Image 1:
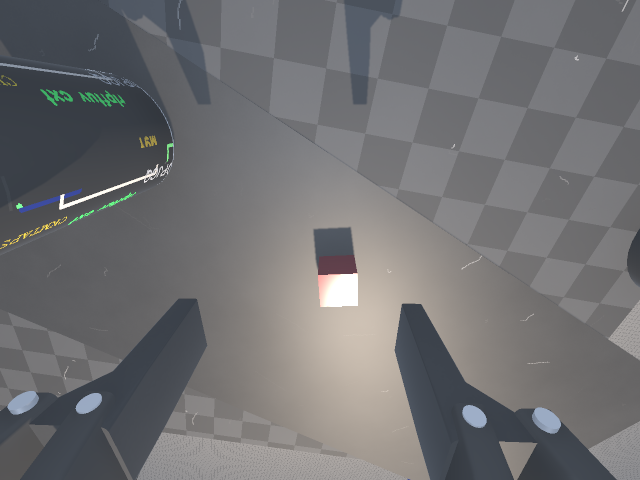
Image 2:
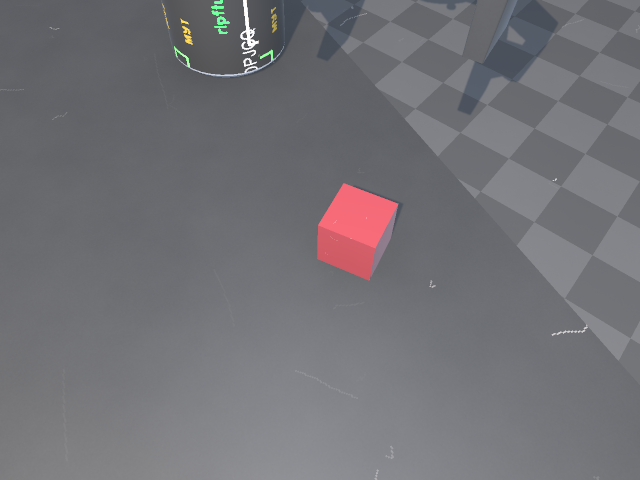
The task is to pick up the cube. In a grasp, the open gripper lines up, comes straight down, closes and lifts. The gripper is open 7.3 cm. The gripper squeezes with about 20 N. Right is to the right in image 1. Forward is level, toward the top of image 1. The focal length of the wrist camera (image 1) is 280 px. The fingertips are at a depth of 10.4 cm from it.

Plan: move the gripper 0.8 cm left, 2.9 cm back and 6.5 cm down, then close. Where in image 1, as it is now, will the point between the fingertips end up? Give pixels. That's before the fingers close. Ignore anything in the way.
[297, 289]

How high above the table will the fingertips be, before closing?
2.9 cm

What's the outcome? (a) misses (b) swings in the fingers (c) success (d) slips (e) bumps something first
a

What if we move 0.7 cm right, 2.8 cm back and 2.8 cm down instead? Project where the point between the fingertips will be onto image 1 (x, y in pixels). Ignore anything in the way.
[321, 330]

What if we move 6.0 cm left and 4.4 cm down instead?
[192, 264]

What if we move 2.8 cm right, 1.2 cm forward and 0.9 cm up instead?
[383, 317]

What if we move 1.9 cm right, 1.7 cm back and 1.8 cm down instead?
[345, 327]
